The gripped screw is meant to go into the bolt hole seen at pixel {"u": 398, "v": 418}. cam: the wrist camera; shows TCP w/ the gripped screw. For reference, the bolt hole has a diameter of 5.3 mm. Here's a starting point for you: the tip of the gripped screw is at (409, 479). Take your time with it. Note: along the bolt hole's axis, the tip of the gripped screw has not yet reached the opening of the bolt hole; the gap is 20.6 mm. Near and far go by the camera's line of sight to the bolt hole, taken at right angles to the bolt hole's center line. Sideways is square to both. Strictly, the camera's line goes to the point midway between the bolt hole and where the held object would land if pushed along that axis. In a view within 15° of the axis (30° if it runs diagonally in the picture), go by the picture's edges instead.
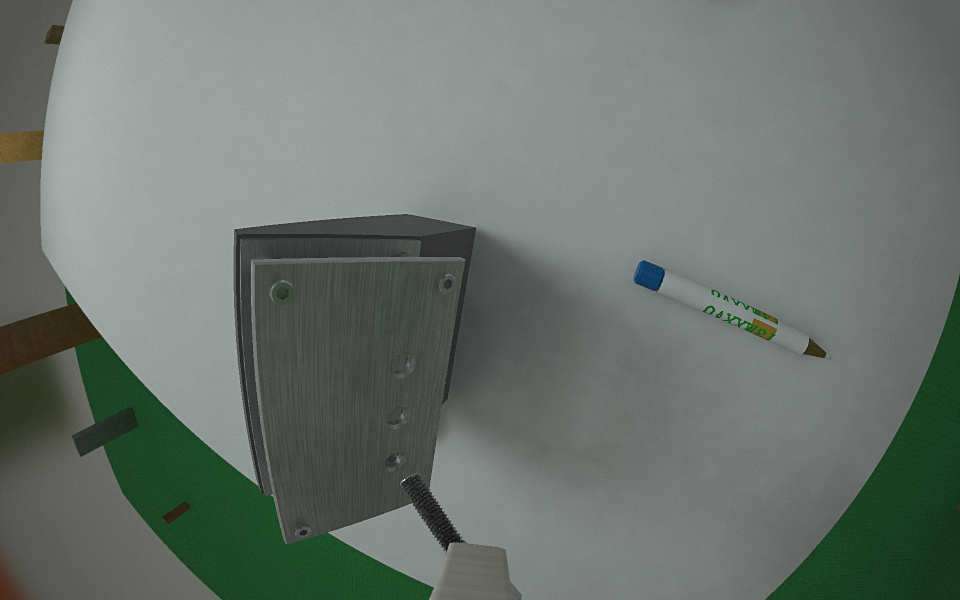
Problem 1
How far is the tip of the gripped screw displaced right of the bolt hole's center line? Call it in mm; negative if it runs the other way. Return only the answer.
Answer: -8
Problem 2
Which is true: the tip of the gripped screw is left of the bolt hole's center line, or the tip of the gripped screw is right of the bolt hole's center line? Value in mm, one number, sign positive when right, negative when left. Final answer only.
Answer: -8
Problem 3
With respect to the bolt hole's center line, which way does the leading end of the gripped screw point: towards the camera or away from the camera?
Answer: Towards
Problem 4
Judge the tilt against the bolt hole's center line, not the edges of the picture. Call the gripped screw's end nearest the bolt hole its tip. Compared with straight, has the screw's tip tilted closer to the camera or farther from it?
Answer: Closer to the camera.
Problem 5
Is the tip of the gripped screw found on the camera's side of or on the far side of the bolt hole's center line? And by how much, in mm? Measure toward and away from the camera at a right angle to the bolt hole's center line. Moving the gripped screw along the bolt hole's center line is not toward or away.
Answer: 5 mm to the camera's side
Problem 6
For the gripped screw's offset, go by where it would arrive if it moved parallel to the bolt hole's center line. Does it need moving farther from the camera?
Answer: Yes.
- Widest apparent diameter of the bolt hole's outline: 20 px
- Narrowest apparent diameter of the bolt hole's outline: 14 px
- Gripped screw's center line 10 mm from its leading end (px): (435, 518)
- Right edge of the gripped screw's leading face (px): (419, 473)
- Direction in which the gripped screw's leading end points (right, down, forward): [-0.57, -0.64, 0.52]
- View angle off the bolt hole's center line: 47°
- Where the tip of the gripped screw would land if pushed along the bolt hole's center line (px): (365, 425)
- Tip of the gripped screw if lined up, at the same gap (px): (444, 466)
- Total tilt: 21°
